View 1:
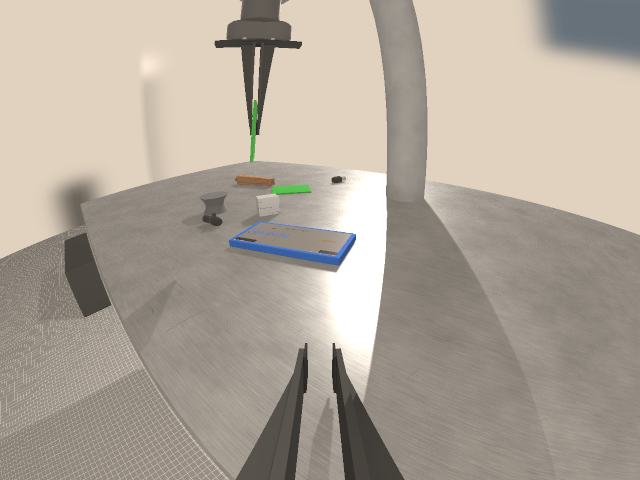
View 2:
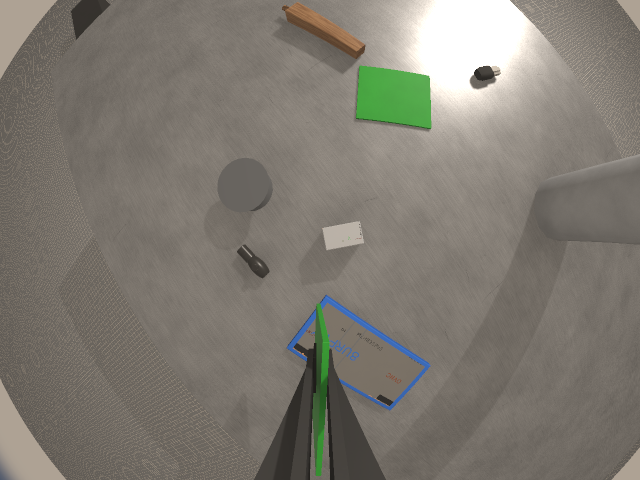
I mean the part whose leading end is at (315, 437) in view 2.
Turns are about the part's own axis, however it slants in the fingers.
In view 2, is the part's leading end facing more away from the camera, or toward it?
Away
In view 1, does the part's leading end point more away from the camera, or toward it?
Toward
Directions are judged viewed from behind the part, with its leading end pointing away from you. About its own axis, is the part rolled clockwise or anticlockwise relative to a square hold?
Anticlockwise
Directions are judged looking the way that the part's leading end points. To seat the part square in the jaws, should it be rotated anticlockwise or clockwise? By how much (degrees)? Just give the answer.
Clockwise, 3°
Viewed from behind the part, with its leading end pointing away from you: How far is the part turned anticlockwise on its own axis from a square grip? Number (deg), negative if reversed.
+3
